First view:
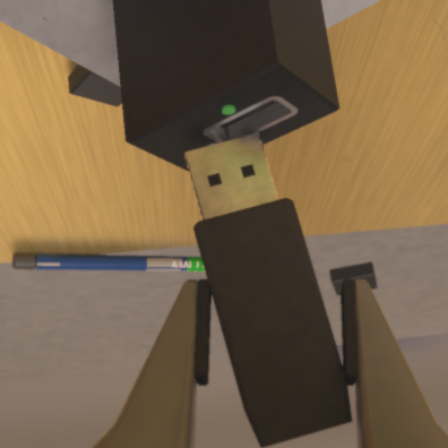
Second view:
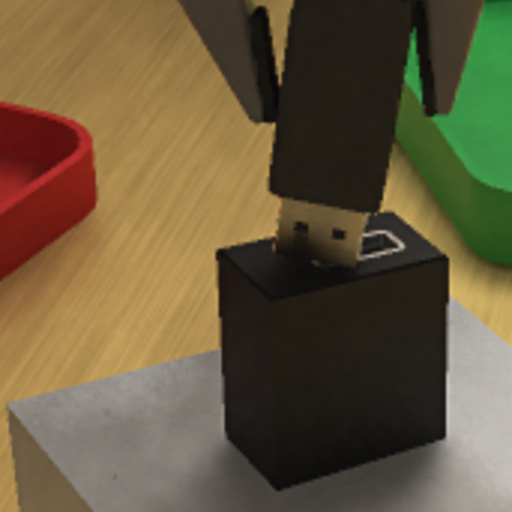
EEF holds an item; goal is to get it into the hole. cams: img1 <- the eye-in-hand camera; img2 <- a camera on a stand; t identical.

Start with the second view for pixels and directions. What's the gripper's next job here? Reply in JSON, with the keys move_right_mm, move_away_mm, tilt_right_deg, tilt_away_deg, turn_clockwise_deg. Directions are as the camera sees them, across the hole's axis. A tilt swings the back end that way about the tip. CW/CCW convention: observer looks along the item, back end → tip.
{"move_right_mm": 5.2, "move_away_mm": 3.6, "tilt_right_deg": -8, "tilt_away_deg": 9, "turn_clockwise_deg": -35}
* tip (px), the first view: (221, 146)
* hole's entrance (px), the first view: (250, 121)
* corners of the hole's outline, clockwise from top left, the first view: (207, 131), (274, 98), (293, 111), (227, 142)
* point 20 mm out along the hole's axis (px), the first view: (266, 244)
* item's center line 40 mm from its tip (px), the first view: (293, 392)
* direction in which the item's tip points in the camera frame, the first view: [-0.28, -0.95, 0.12]
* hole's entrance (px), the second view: (354, 249)
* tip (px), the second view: (317, 252)
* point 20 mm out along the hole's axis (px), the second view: (352, 126)
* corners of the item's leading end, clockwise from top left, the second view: (277, 235), (361, 251), (357, 269), (272, 254)
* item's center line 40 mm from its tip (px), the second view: (353, 16)
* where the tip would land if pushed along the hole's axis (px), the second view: (317, 260)
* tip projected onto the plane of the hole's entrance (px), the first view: (220, 139)
